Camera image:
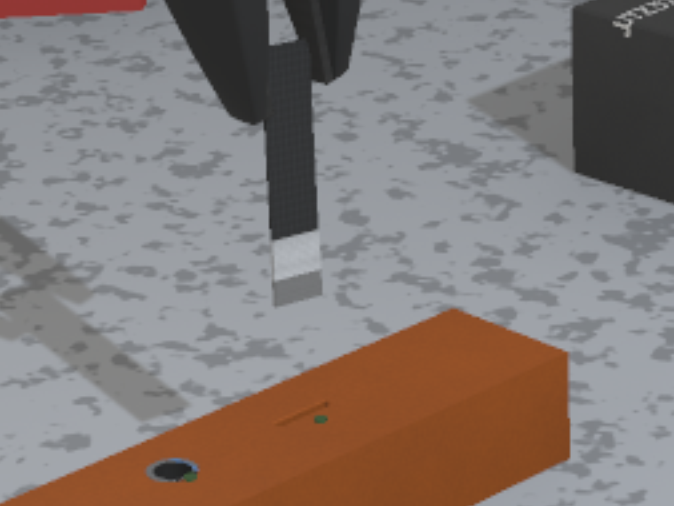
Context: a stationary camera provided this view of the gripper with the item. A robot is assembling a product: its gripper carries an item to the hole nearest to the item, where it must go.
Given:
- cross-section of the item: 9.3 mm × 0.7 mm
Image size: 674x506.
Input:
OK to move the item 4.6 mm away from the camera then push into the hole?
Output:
Not yet. That move goes the wrong way. Tilt the item's rear end 10° toward the camera, pivoting on its leading end. Move the item 4.6 mm toward the camera. Then guide it straight in.
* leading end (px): (298, 300)
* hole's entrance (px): (302, 412)
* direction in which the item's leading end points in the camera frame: [0.02, 0.95, 0.31]
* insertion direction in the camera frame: [0.00, 0.88, 0.47]
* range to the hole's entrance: 54.9 cm
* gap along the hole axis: 16.3 mm
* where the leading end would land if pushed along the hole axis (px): (303, 399)
